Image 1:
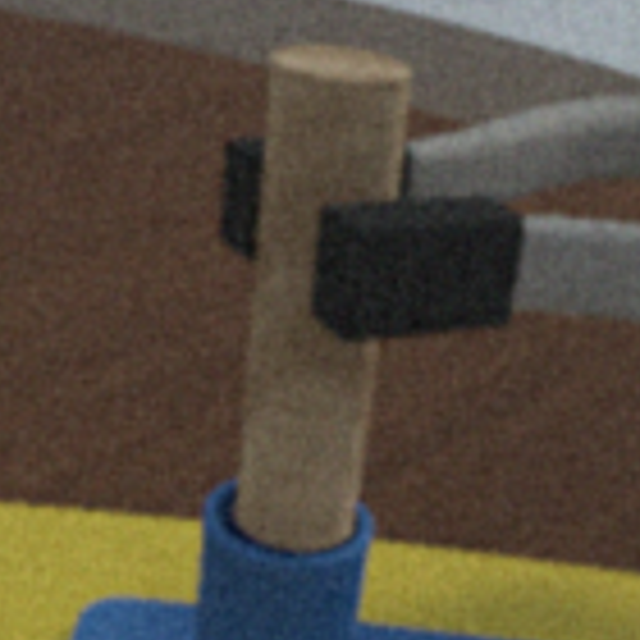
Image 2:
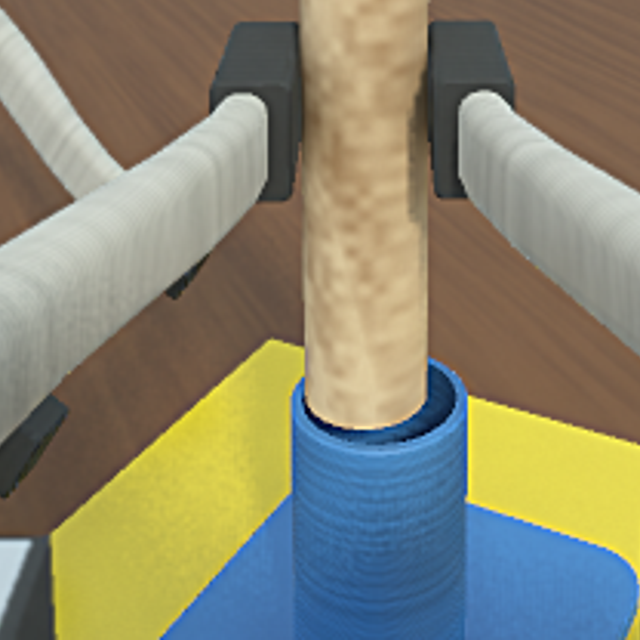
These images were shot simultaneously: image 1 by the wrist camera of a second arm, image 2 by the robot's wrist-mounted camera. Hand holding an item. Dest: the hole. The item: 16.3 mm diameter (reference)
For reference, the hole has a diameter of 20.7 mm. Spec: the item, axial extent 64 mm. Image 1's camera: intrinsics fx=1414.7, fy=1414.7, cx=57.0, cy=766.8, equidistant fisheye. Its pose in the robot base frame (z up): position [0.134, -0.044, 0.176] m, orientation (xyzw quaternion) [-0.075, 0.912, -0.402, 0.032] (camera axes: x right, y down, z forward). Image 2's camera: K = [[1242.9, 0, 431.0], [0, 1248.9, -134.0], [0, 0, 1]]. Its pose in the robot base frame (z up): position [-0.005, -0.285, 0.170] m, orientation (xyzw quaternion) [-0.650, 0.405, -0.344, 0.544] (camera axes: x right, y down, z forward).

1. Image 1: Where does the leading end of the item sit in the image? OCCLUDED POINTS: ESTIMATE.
(294, 517)
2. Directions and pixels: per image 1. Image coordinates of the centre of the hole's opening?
(288, 514)
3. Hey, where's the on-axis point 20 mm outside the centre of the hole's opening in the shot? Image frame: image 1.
(302, 387)
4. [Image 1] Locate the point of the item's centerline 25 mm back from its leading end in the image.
(313, 355)
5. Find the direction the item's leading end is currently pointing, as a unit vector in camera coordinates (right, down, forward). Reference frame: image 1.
[0.00, 0.74, 0.68]
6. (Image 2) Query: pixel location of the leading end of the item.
(366, 391)
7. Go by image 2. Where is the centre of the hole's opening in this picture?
(379, 396)
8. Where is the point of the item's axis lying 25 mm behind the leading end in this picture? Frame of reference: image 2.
(365, 216)
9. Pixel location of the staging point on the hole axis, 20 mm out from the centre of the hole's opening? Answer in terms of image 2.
(379, 256)
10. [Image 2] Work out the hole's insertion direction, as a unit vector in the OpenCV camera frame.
[-0.01, 0.99, 0.17]
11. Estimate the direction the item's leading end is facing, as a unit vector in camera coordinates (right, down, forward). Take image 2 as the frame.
[0.00, 0.98, 0.17]
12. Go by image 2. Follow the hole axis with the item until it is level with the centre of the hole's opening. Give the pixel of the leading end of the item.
(366, 396)
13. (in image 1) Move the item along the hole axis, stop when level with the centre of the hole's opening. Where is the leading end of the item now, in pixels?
(293, 521)
